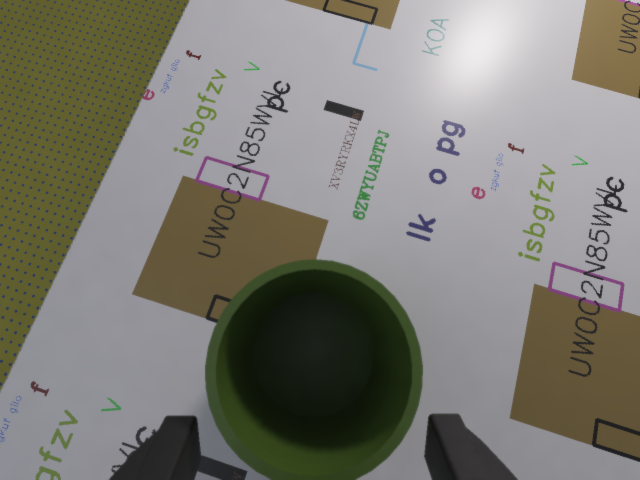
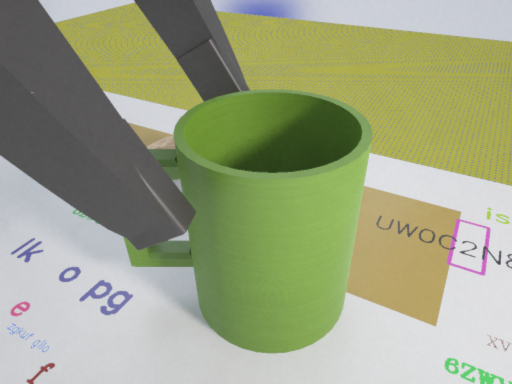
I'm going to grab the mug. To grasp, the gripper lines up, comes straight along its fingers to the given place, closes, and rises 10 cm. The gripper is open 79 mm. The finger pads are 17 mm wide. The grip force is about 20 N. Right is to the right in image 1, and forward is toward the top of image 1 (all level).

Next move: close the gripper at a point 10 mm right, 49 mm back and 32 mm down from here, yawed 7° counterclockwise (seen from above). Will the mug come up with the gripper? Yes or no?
No
